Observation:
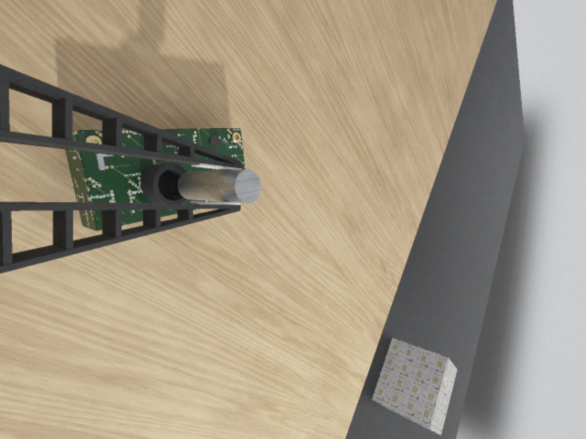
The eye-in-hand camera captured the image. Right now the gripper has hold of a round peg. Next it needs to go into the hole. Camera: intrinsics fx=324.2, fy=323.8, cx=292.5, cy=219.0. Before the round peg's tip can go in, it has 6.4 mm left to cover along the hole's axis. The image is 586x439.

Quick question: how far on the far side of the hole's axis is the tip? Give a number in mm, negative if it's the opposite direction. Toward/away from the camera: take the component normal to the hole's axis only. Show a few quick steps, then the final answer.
Tip at [190, 185], hole at [173, 184]
Gap along the axis ≈ 6.4 mm
Pushed straight in, it lands at [183, 185]
Its miss has a component of 9.8 px further from the camera
Scale that way ≈ 1.98 px/mm
Offset = 9.8 / 1.98 = 4.9 mm
=> +4.9
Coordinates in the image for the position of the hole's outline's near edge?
[158, 184]
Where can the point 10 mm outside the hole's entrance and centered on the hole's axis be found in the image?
[184, 185]
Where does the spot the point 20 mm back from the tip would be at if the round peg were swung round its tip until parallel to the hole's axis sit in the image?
[215, 186]
